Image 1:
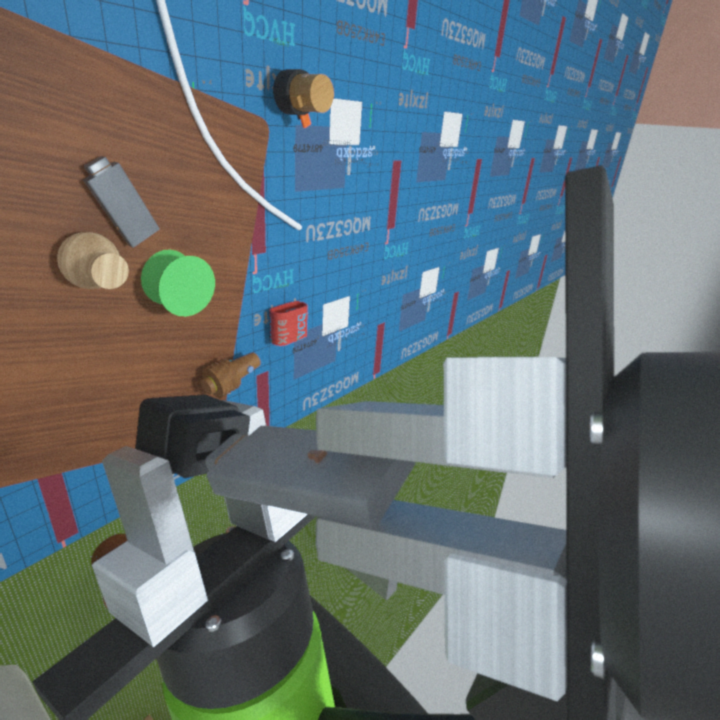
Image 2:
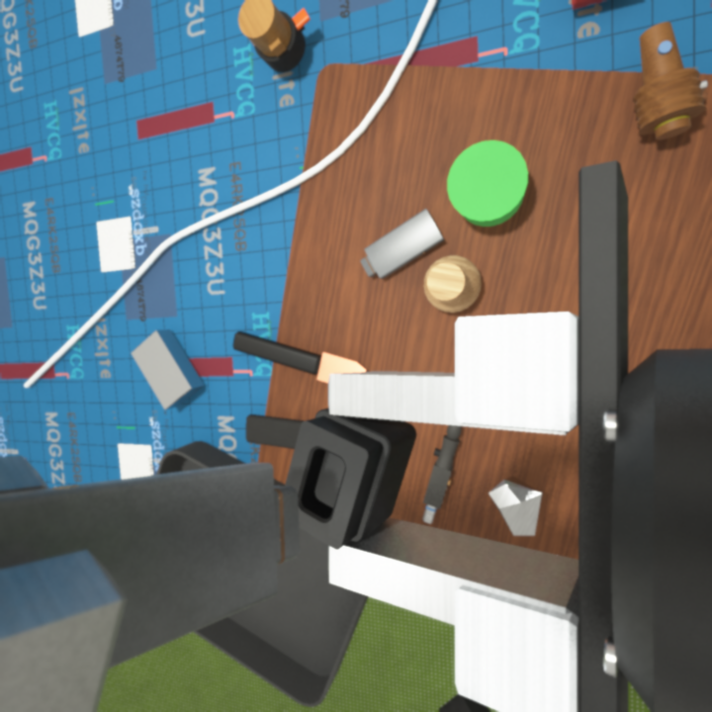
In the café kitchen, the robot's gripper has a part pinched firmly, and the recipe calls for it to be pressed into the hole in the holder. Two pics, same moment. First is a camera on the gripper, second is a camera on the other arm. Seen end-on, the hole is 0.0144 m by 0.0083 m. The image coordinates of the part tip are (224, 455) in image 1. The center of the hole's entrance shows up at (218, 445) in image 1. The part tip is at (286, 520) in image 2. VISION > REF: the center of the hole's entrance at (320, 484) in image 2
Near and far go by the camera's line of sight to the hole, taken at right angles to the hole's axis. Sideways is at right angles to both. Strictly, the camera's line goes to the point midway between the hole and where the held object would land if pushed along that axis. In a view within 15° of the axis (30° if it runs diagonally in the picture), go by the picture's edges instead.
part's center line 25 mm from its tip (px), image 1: (291, 465)
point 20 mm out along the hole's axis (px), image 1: (262, 465)
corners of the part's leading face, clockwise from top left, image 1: (203, 459), (235, 432), (243, 452), (213, 479)
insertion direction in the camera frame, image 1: [-0.80, -0.19, 0.57]
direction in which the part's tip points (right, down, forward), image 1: [-0.85, 0.00, 0.53]
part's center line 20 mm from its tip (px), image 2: (198, 544)
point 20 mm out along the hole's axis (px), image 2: (259, 516)
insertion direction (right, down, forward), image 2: [0.47, -0.03, 0.88]
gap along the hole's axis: 9.5 mm
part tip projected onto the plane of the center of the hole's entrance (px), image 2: (312, 505)
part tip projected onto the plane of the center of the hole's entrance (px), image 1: (204, 446)

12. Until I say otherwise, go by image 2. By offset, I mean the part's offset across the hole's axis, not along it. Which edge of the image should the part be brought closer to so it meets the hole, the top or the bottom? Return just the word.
top

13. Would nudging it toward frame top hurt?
No

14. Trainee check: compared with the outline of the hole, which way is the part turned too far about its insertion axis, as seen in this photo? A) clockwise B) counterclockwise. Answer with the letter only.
B

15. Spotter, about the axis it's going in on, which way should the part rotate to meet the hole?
Clockwise

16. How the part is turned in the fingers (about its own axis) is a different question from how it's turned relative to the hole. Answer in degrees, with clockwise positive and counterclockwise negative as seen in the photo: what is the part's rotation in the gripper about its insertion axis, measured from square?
-27°

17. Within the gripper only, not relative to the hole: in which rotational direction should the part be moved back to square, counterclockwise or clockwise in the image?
Clockwise

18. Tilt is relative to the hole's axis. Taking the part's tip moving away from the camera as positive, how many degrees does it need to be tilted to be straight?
4°

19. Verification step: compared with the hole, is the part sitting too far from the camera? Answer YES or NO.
YES

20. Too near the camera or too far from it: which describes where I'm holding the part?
Too far from it.

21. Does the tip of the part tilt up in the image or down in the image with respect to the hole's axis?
down

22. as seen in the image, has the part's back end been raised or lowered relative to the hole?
it's been raised.

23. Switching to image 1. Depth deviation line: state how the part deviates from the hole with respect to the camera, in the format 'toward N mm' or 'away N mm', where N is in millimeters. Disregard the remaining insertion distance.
toward 4.9 mm

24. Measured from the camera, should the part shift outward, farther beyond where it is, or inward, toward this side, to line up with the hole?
Outward

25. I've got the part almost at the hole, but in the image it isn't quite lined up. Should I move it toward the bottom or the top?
top

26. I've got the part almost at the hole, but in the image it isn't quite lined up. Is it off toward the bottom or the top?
bottom
